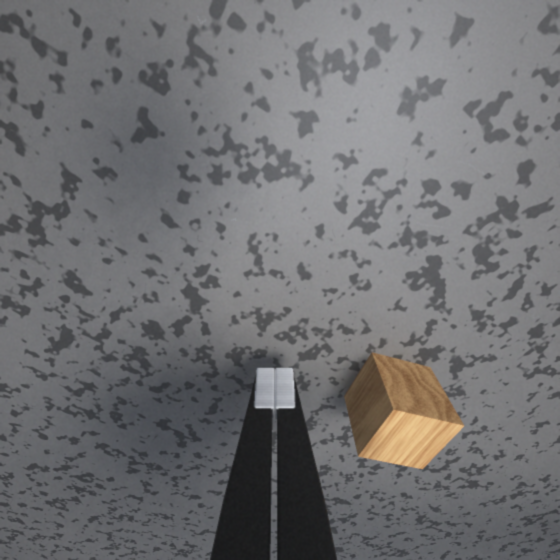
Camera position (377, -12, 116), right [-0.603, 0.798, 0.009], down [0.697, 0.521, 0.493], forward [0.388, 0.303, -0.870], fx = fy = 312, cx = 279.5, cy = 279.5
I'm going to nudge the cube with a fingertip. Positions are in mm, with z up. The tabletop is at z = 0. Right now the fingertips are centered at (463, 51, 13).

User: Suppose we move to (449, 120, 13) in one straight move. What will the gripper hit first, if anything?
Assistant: The cube
